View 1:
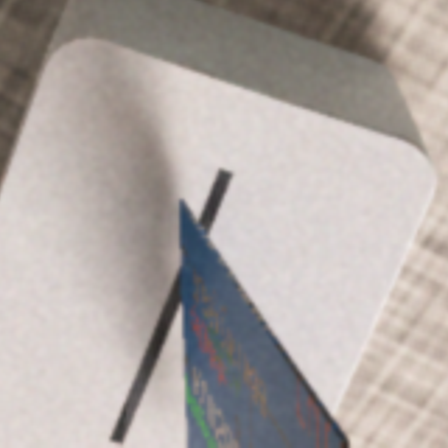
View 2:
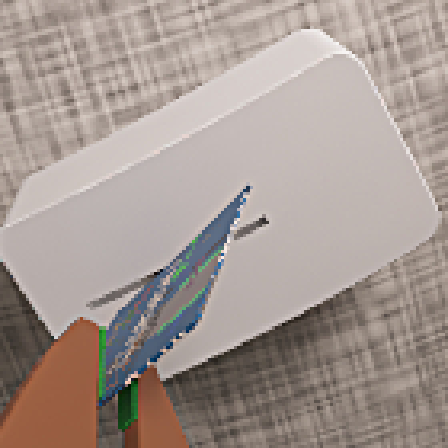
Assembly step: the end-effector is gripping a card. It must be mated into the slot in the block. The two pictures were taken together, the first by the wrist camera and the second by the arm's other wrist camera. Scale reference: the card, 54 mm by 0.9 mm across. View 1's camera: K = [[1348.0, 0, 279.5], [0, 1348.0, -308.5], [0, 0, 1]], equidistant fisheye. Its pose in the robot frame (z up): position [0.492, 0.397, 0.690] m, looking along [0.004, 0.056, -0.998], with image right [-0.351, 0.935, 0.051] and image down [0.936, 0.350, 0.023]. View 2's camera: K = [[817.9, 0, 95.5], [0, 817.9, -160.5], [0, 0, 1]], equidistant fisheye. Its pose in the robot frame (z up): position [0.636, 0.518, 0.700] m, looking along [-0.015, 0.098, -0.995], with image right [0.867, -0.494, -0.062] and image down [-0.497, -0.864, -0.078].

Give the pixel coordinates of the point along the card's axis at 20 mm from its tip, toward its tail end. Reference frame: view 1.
[211, 403]
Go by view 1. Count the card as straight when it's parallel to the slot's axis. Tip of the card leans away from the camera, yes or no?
Yes
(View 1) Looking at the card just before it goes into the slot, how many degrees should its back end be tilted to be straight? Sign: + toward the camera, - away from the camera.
-6°
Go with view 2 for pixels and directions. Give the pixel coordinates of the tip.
[182, 252]
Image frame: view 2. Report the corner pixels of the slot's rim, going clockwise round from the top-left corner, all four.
[86, 304], [264, 215], [268, 222], [90, 310]
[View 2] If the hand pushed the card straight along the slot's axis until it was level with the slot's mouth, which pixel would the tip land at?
[181, 247]
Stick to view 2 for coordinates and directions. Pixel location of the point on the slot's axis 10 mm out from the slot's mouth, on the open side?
[177, 281]
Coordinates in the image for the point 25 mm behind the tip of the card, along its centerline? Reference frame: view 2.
[163, 287]
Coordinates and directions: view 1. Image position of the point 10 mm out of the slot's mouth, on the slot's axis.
[166, 343]
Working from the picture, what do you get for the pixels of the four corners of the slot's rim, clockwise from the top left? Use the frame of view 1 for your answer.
[219, 167], [234, 172], [122, 445], [108, 440]
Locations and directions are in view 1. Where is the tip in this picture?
[185, 352]
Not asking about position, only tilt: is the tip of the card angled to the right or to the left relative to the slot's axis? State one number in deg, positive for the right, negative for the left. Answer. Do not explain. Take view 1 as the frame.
-12
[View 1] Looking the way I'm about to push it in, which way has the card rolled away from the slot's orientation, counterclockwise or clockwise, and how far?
Counterclockwise, 20°.
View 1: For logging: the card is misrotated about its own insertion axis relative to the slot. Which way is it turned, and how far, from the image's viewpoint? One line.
counterclockwise 20 degrees
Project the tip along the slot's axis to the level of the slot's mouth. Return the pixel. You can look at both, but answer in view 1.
[185, 341]
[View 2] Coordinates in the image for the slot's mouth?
[176, 266]
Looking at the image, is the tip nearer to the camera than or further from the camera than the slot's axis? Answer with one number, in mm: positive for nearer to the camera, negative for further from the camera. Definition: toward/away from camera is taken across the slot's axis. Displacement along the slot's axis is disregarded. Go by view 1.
-5.1
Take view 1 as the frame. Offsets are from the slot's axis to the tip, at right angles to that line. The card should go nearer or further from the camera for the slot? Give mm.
Nearer, 5.1 mm.
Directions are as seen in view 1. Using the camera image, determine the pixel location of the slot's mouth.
[168, 314]
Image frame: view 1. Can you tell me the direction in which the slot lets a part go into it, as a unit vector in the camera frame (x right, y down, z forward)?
[-0.05, -0.02, 1.00]
